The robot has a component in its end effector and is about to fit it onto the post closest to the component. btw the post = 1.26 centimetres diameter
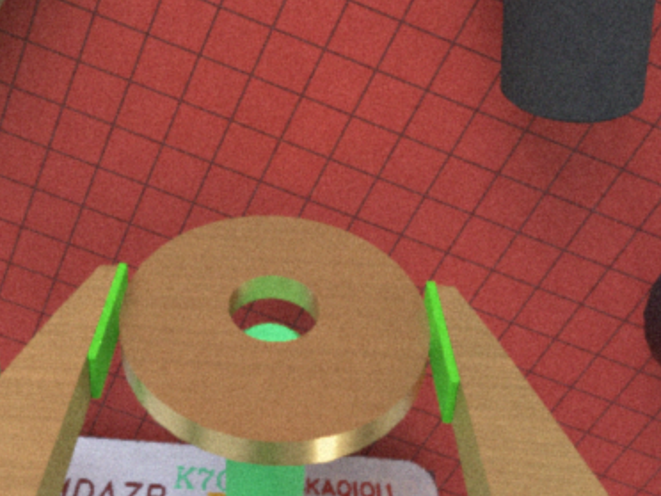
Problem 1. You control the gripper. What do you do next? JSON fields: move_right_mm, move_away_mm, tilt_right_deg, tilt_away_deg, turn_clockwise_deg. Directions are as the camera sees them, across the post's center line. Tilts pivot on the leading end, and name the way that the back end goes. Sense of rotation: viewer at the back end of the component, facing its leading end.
{"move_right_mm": -0.2, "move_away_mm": 0.0, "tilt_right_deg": 0, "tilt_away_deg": 0, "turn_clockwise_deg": 0}
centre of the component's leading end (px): (272,329)
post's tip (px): (270,345)
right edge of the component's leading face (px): (424,339)
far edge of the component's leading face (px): (276,236)
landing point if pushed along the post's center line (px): (272,345)
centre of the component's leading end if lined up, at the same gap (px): (271,329)
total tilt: 0 degrees
